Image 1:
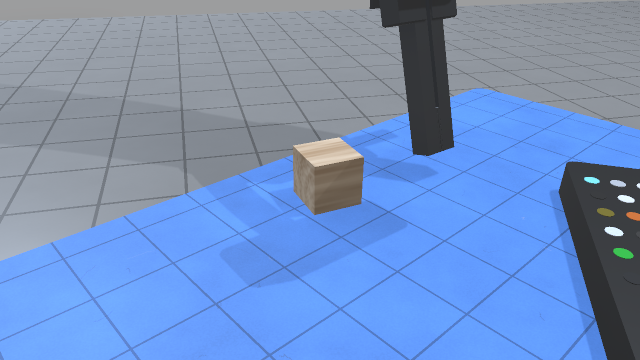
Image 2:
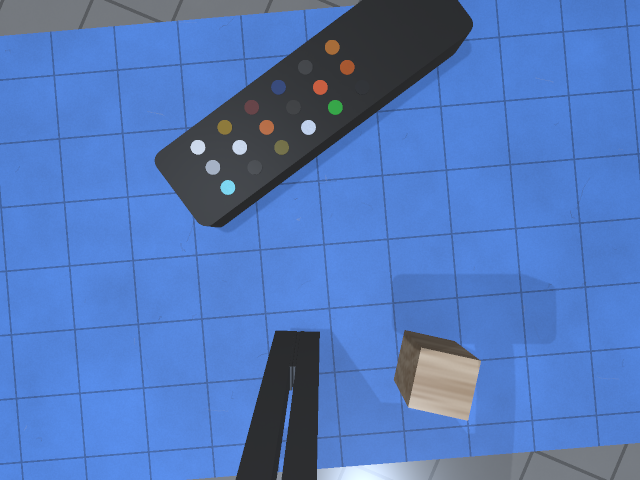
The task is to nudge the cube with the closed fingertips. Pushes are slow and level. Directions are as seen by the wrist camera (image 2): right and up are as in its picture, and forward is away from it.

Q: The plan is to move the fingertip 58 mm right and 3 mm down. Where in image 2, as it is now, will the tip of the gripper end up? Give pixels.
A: [417, 348]

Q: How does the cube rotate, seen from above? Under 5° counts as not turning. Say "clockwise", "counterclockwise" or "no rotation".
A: clockwise
